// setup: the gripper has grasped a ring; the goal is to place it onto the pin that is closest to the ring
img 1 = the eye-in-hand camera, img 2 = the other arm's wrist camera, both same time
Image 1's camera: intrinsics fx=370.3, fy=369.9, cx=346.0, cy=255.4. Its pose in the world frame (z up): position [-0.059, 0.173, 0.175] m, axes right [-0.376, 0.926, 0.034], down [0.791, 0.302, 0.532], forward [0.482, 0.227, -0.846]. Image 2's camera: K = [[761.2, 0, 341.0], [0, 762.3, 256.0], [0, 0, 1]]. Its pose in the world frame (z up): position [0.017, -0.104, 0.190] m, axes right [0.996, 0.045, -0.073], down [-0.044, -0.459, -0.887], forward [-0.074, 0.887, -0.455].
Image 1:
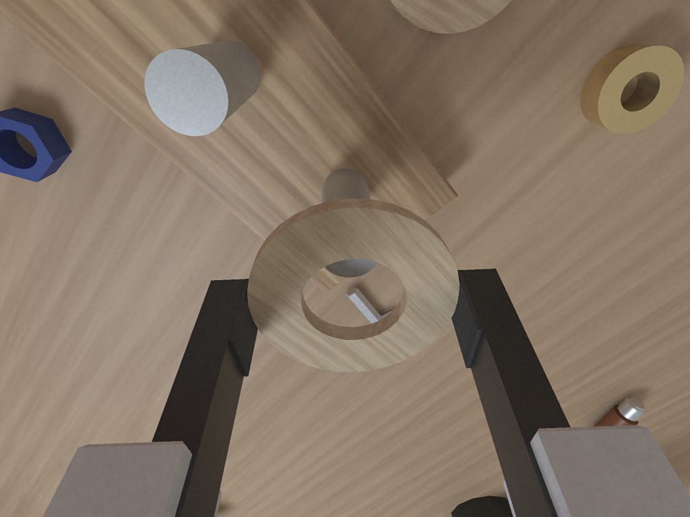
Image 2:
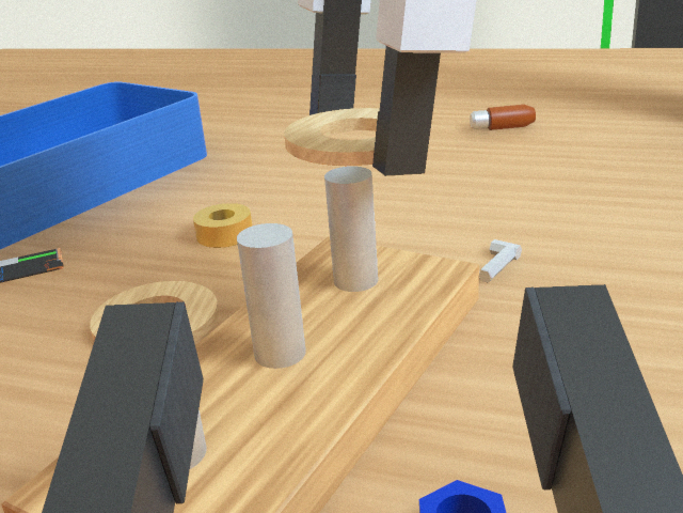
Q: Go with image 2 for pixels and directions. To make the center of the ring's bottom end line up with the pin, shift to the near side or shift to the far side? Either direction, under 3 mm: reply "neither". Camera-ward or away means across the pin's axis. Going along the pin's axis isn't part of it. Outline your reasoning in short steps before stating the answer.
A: Image 2: leading end at (356, 141), pin at (348, 174)
Image 1: leading end at (353, 290), pin at (350, 252)
Let g be the gap along the axis, d the offset away from image 2's camera, and s the offset to the right in image 2
s ≈ 4.6 mm
In image 2 it looks 13.7 mm out along the axis: 0.93 g + 0.36 d = 13.7
In image 1 it looks 0.0 mm across the axis (right is positive): 0.92 d - 0.39 s = 0.0
Solving: g = 14.0 mm, d = 1.9 mm
Answer: neither
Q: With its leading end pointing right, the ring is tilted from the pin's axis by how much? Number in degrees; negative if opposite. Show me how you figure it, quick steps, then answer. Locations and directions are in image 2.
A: Leading end at (356, 141)
10 mm back along its center line: (355, 118)
If it were straight, that would be at (355, 118)
The difference has a component of 0.5 px right
At about 2.4 px/mm, that's 0.5 / 2.4 = 0.2 mm
Its tail end leans asin(0.2 / 10) = 1° that way, so its leading end points left
Answer: -1
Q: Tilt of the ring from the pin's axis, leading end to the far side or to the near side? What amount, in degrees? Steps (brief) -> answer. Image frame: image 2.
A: Leading end at (356, 141)
10 mm back along its center line: (355, 118)
If it were straight, that would be at (355, 118)
The difference has a component of 0.1 px to the far side
At about 0.71 px/mm, that's 0.1 / 0.71 = 0.1 mm
Its tail end leans asin(0.1 / 10) = 1° that way, so its leading end points to the near side
Answer: Near side, 1°
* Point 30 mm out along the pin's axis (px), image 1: (355, 313)
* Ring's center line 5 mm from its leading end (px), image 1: (353, 301)
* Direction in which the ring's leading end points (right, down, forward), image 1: [-0.04, -0.55, 0.83]
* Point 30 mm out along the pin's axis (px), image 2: (343, 106)
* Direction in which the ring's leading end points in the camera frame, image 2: [0.05, 0.89, 0.45]
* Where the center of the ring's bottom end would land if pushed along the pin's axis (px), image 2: (358, 172)
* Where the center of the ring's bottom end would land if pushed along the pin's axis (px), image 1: (351, 264)
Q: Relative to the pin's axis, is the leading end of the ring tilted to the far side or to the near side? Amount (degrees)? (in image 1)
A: Near side, 1°
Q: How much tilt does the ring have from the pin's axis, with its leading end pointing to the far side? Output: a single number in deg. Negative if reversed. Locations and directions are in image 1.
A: -1
